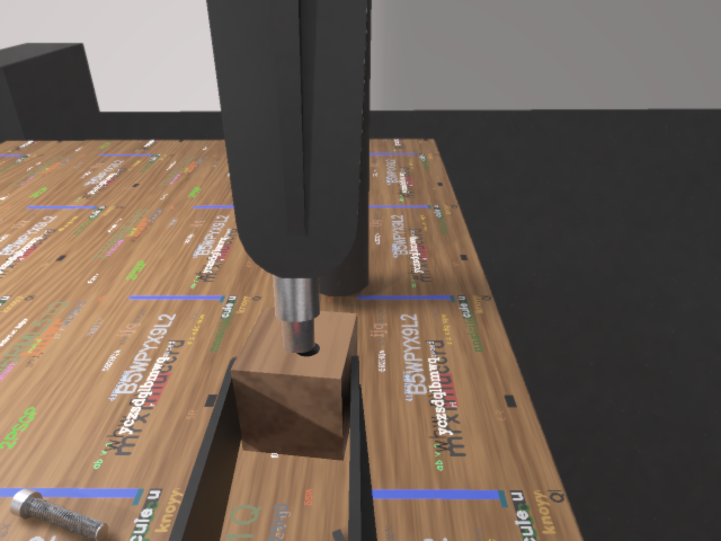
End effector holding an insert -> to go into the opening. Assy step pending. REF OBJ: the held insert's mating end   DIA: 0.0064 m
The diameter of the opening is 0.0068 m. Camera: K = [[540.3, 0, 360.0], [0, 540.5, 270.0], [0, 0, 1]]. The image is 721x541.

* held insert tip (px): (299, 346)
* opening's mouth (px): (307, 348)
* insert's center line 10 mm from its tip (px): (297, 299)
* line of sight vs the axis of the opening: 52.8°
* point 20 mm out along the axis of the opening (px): (303, 287)
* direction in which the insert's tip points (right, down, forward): [0.01, 0.96, 0.28]
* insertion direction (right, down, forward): [0.01, 0.87, 0.49]
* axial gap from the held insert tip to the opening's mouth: 26.2 mm
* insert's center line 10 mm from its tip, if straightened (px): (295, 304)
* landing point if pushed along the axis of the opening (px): (306, 440)
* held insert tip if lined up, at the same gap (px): (302, 266)
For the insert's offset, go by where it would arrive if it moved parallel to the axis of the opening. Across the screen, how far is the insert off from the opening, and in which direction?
1.9 mm to the left
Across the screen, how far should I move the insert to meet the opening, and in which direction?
1.9 mm to the right
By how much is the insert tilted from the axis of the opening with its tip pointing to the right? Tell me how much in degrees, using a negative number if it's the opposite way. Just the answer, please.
-1.5
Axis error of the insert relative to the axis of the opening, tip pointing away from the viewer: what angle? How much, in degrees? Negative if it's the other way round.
-12.8
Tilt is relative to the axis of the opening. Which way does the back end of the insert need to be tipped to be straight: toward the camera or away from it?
The back end needs to be tipped toward the camera.
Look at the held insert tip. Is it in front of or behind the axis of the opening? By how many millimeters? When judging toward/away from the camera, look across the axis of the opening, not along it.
33.4 mm in front
